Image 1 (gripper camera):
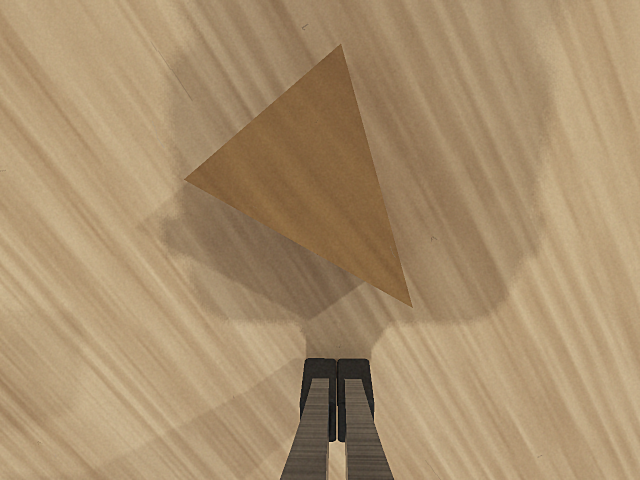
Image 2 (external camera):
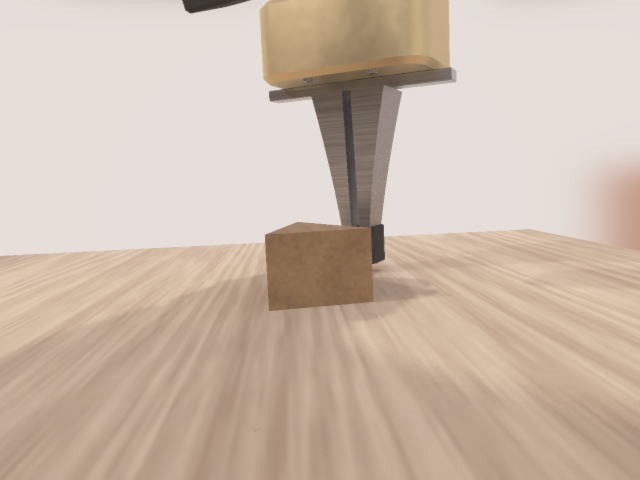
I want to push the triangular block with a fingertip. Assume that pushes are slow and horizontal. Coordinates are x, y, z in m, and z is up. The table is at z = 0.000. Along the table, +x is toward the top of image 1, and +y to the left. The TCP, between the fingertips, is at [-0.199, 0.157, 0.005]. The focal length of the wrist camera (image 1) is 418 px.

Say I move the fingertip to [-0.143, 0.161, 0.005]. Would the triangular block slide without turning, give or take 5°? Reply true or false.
false

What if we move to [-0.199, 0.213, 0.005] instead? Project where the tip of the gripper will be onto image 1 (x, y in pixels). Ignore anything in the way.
[163, 373]

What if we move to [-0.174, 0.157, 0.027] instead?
[338, 347]
